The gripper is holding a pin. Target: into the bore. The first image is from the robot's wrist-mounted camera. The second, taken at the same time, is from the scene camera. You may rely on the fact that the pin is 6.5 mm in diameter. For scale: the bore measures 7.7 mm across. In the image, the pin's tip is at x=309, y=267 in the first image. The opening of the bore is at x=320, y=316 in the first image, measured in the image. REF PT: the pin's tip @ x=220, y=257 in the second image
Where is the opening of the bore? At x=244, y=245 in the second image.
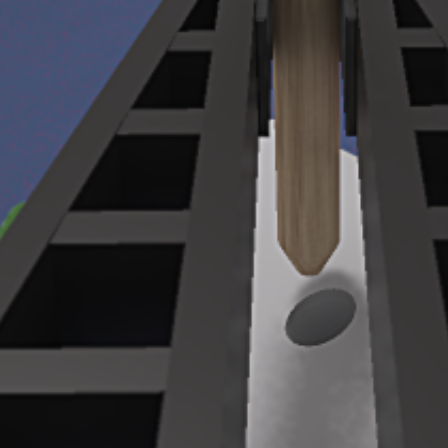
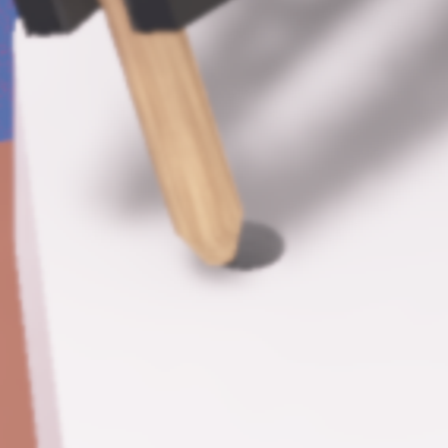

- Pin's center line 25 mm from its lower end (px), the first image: x=306, y=59
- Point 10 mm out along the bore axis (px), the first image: x=283, y=242
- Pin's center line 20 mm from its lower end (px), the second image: x=157, y=61
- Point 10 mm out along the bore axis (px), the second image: x=248, y=156
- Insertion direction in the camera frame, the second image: [-0.04, 0.85, 0.53]
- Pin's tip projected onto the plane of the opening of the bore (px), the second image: x=219, y=276
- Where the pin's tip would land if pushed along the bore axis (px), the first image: x=316, y=282
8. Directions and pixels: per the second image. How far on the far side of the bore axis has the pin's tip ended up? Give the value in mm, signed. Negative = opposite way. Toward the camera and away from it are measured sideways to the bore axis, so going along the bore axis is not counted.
-5
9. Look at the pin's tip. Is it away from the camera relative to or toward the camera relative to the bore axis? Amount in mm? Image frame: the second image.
Toward, 5 mm
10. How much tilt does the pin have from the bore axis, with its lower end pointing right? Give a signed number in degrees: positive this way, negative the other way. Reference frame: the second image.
18
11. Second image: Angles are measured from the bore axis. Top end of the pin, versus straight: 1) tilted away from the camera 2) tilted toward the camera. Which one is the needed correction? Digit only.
2
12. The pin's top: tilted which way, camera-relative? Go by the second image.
Away from the camera.
